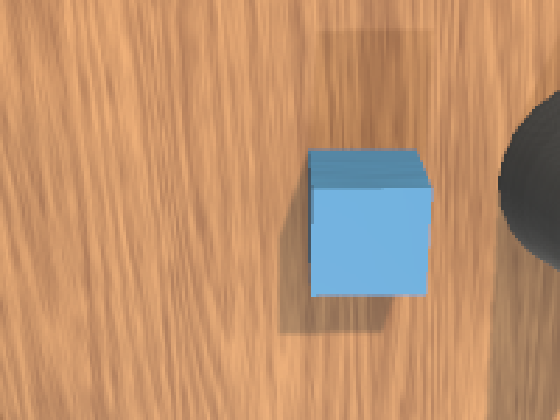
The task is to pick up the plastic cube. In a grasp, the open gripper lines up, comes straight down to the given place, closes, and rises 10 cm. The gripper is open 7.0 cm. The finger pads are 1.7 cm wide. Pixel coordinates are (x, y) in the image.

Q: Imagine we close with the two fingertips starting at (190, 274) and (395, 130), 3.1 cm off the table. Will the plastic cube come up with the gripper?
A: No
